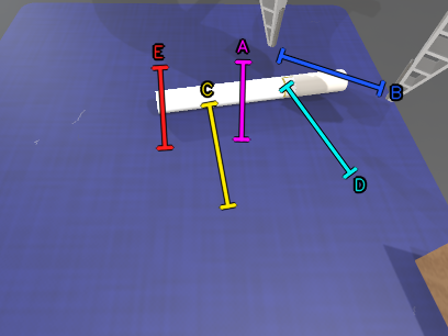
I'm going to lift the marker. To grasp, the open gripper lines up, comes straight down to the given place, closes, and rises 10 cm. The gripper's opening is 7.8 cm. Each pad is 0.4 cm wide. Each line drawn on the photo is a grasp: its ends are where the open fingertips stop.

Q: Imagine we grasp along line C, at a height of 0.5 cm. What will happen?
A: A finger hits the marker on the way in.
